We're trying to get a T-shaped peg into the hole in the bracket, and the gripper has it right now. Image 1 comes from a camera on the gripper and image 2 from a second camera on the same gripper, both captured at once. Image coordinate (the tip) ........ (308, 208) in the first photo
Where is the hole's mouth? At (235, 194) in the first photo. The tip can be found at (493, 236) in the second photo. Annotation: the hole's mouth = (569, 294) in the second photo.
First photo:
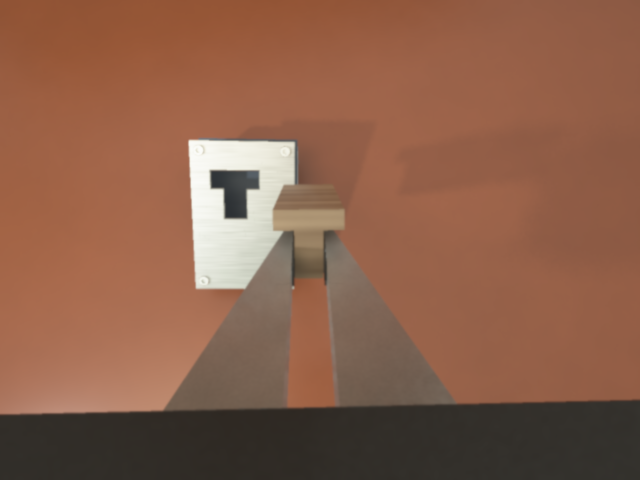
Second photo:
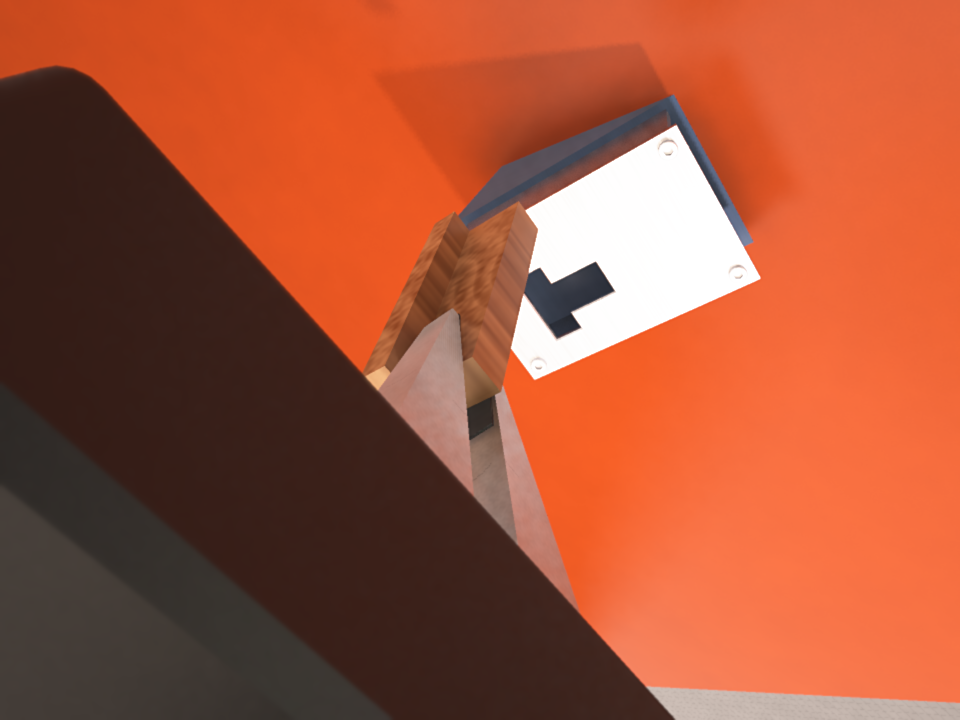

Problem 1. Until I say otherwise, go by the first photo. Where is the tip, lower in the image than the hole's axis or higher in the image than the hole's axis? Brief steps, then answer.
Tip at (308, 208), hole at (235, 194)
Gap along the axis ≈ 33.1 mm
Pushed straight in, it lands at (308, 199)
Its miss has a component of 4.9 px toward the bottom of the picture
Scale that way ≈ 1.64 px/mm
Offset = 4.9 / 1.64 = 3.0 mm
So: Lower
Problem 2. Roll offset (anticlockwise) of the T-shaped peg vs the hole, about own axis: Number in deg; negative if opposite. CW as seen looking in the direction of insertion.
1
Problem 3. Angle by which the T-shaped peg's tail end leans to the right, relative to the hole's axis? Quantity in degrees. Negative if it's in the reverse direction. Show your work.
Tip at (308, 208)
50 mm back along its center line: (308, 227)
If it were straight, that would be at (308, 227)
The difference has a component of 0.0 px to the right
At about 2.32 px/mm, that's 0.0 / 2.32 = 0.0 mm
Its tail end leans asin(0.0 / 50) = 0° that way
So: 0
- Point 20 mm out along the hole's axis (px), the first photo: (229, 199)
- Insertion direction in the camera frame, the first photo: [-0.03, -0.23, 0.97]
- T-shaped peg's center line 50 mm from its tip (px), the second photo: (464, 323)
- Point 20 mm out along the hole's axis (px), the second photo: (565, 324)
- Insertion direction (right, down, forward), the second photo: [0.16, -0.56, 0.81]
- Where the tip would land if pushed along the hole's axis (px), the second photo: (508, 193)
